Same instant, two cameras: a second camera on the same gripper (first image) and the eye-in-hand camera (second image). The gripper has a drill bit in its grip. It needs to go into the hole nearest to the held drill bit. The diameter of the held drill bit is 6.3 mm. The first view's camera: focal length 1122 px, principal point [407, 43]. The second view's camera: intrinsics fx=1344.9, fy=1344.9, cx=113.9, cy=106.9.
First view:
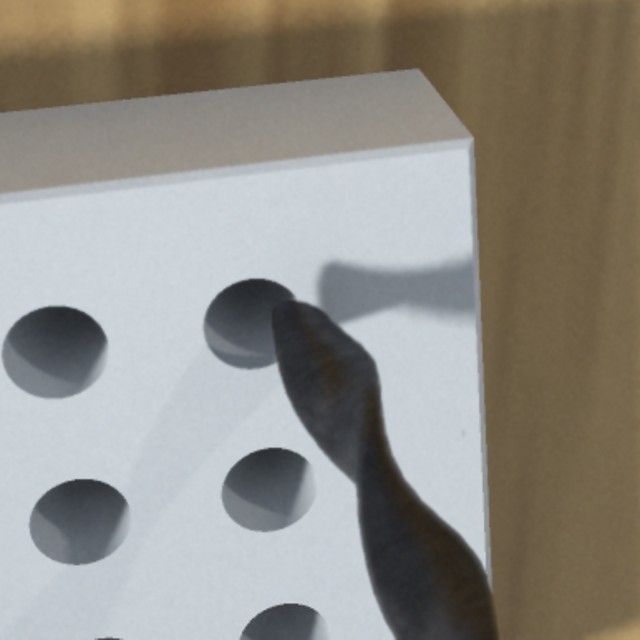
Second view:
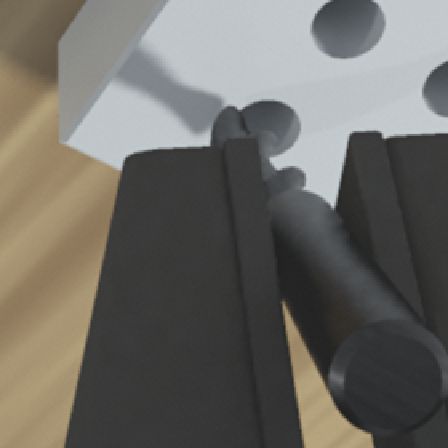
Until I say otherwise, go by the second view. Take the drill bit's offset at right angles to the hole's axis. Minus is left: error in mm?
-3.1 mm
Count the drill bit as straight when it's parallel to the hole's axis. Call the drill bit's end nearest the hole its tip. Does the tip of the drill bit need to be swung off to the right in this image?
Yes.
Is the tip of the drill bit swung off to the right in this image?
No.
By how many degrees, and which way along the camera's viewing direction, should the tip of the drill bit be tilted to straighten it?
23.3° toward the camera
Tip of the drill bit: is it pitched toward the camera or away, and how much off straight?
Away, 23.3°
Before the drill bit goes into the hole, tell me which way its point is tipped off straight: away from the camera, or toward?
Away
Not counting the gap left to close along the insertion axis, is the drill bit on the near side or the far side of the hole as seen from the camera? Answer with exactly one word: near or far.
near
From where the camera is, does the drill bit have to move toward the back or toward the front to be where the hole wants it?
back
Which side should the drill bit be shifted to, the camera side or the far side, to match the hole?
The far side, 1.8 mm.
